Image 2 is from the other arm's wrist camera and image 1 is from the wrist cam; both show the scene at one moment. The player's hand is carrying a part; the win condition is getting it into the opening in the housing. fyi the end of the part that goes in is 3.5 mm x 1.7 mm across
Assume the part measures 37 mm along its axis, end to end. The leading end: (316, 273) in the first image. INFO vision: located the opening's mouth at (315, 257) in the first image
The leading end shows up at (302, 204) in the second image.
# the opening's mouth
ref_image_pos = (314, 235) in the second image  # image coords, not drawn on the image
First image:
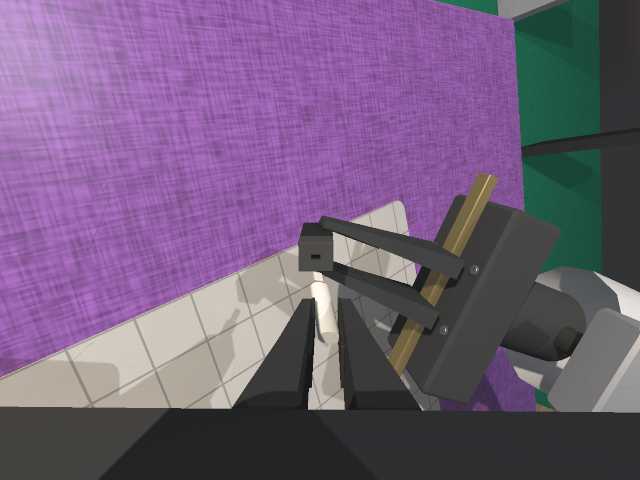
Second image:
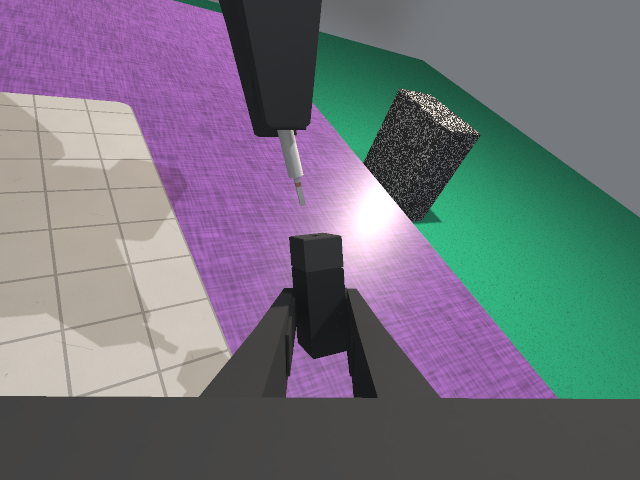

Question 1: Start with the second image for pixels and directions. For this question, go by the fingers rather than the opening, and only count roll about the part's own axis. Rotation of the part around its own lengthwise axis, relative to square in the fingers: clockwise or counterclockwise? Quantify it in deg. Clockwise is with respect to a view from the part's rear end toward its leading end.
Unclear from this view: somewhere between 33 deg clockwise and 4 deg clockwise. A closer look or another angle would help.
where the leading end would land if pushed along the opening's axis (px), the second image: (305, 237)
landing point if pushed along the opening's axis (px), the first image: (317, 265)

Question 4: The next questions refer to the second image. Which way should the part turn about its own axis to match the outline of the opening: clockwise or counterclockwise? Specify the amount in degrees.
Unclear from this view: probably between 9 deg clockwise and 20 deg counterclockwise. A closer look or another angle would help.
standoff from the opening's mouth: 10.8 mm

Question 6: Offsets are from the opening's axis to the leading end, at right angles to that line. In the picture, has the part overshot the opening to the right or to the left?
It has overshot to the left.

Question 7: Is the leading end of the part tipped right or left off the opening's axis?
right
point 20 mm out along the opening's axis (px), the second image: (309, 175)

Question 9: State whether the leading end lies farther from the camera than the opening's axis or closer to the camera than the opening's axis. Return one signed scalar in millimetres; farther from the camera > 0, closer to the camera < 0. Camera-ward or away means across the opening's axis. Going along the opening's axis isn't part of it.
-1.9

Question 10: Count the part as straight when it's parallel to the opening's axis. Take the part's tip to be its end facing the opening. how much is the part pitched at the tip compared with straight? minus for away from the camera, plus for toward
-11°
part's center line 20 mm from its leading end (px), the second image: (288, 143)
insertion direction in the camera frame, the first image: [0.02, -0.26, 0.96]
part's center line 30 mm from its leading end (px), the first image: (326, 322)
